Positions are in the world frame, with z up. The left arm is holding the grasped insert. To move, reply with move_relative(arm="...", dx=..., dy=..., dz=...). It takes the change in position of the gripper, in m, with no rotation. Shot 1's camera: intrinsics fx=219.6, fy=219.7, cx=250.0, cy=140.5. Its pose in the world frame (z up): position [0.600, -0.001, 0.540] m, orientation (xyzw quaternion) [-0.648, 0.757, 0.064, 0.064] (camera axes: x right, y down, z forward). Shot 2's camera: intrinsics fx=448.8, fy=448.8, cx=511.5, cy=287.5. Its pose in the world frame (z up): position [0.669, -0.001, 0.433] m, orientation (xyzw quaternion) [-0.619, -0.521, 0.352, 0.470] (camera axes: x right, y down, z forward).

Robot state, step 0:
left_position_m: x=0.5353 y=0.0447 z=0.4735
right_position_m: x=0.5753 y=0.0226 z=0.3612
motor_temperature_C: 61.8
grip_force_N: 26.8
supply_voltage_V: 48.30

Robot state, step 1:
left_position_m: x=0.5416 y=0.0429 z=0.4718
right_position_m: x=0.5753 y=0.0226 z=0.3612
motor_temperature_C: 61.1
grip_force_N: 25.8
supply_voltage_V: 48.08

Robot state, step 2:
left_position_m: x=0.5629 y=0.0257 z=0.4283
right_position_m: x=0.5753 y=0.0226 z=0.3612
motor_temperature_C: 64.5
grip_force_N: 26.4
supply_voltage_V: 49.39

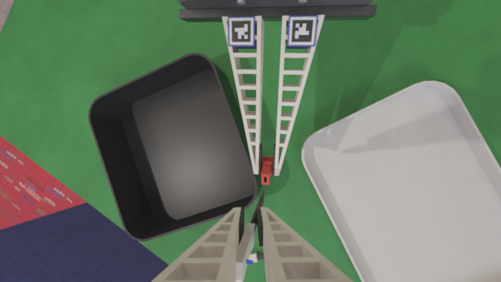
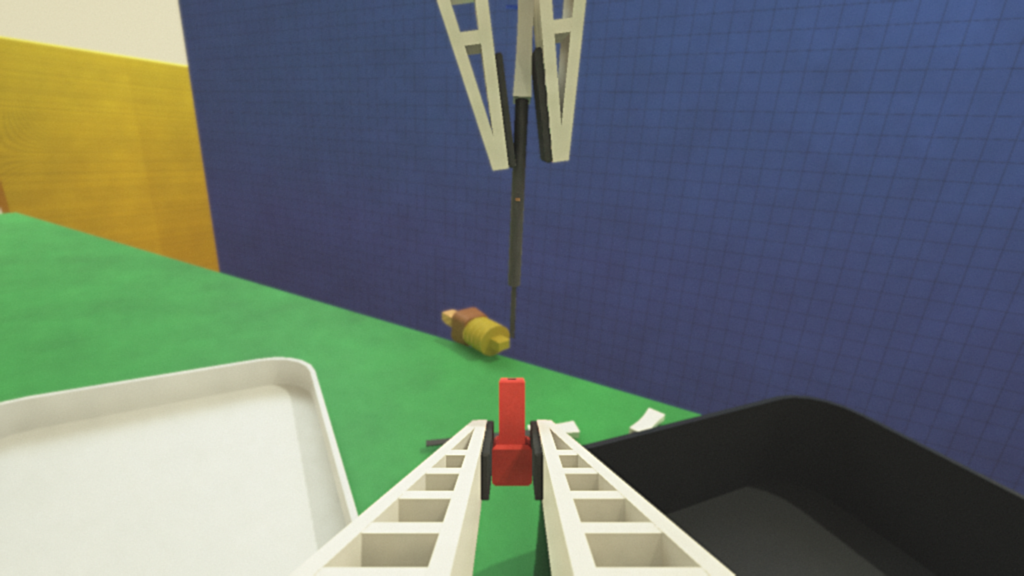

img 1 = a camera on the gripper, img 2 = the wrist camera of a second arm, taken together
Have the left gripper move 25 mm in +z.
move_relative(arm="left", dx=0.0000, dy=0.0000, dz=0.0250)

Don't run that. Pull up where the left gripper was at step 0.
x=0.5353 y=0.0447 z=0.4735
